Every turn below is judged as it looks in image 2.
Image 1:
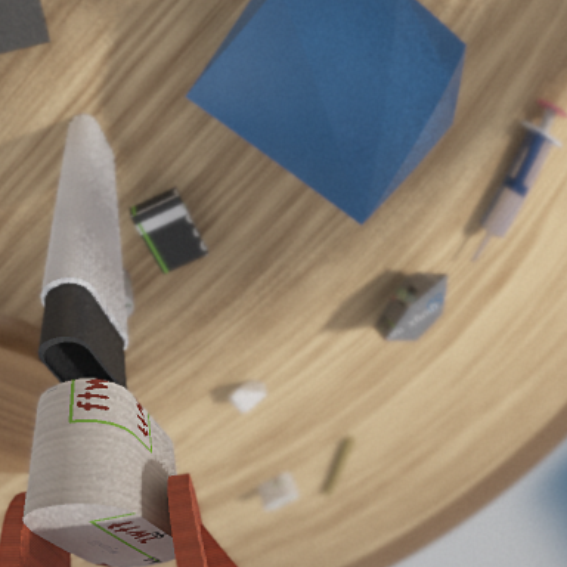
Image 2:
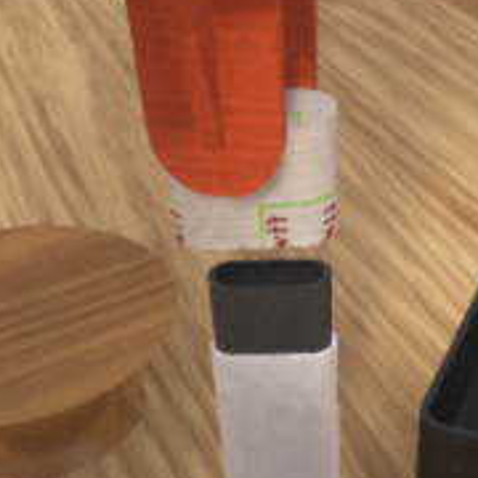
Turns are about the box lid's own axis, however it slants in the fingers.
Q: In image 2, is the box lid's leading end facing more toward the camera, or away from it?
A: Away
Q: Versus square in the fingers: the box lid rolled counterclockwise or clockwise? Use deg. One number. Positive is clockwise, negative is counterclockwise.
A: -14
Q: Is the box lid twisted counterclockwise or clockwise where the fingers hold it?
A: Counterclockwise
